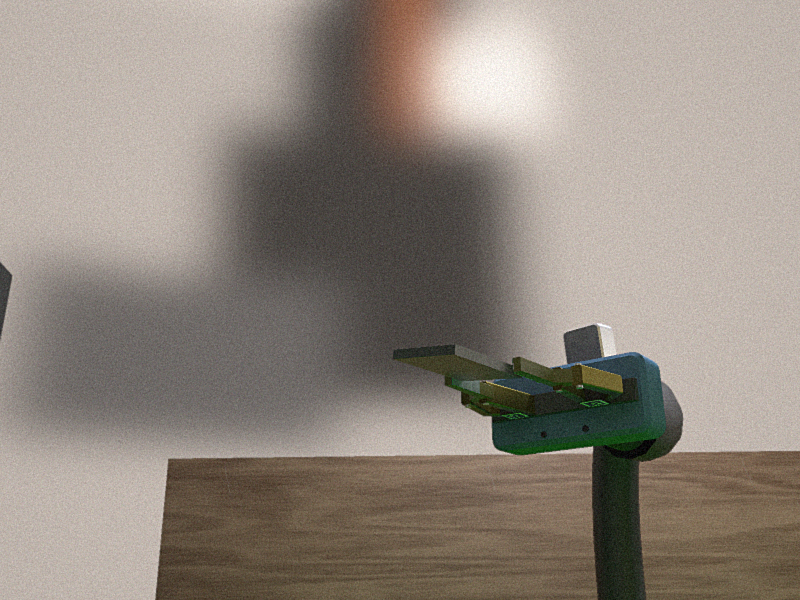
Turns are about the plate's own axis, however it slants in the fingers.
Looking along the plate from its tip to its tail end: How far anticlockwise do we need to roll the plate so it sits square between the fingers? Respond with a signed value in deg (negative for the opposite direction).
7

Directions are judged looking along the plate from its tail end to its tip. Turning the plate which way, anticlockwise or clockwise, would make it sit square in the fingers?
Clockwise

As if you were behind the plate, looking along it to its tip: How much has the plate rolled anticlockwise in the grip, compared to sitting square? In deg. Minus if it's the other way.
7

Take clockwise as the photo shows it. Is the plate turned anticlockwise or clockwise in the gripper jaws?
Clockwise
